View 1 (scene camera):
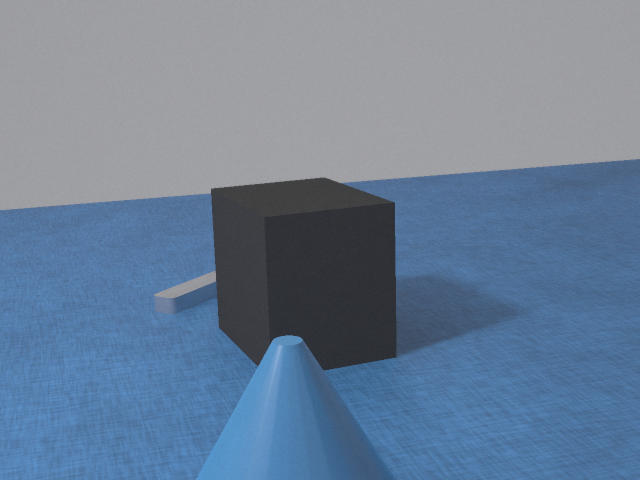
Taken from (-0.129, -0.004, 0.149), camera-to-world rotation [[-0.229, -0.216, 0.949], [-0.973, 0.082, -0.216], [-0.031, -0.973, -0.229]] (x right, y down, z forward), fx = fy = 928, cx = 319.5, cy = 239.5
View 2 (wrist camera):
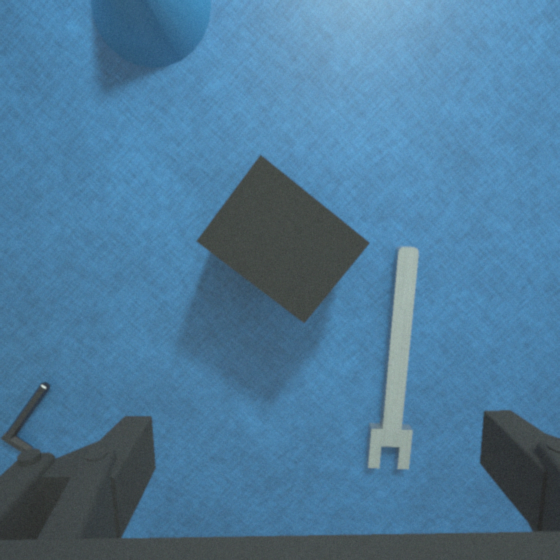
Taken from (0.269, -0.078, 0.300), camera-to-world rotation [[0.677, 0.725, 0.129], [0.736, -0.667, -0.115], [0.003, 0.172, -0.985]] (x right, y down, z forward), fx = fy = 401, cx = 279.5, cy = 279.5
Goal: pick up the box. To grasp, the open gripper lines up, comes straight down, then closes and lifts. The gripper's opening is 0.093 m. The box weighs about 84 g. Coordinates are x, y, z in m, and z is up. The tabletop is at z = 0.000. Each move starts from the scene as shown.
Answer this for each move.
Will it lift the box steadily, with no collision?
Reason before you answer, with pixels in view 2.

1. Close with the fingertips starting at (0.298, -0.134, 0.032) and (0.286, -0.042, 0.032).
Open fingertips: (247, 297) and (336, 190)
Their height above the table: 0.032 m
Way in: clear.
The fingers overlap it by 0.040 m from their tips.
Width at the pads: 0.063 m
Once gripped, the pads press on it head-on.
Weight: about 84 g
Center of mass: (282, 237), 0.008 m horizontally from the middle of where it's gripped
The pads can hold that.
Answer: Yes.

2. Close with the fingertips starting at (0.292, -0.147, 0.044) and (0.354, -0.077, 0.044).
Open fingertips: (224, 307) and (367, 305)
Their height above the table: 0.044 m
Way in: clear.
The fingers overlap it by 0.027 m from their tips.
They meet a corner or a slope.
That's too steep for friction to hold.
Answer: No.

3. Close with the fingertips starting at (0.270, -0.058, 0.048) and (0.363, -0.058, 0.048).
Open fingertips: (303, 188) and (400, 297)
Their height above the table: 0.048 m
Way in: a finger hits the box at (291, 179).
Answer: No.

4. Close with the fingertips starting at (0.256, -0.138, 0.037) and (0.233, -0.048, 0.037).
Open fingertips: (197, 256) and (274, 132)
Their height above the table: 0.037 m
Way in: clear.
The fingers overlap it by 0.035 m from their tips.
Width at the pads: 0.062 m
Once gripped, the pads press on it about 5° from head-on.
Weight: about 84 g
Center of mass: (282, 237), 0.038 m horizontally from the middle of where it's gripped
The pads can hold that.
Answer: Yes.

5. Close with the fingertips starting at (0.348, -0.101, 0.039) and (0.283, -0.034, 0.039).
Open fingertips: (332, 320) and (344, 177)
Their height above the table: 0.039 m
Way in: clear.
The fingers overlap it by 0.033 m from their tips.
They meet a corner or a slope.
That's too steep for friction to hold.
Answer: No.

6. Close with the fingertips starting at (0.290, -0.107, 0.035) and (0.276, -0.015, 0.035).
Open fingertips: (267, 263) and (359, 150)
Their height above the table: 0.035 m
Way in: a finger hits the box at (253, 262).
Answer: No.
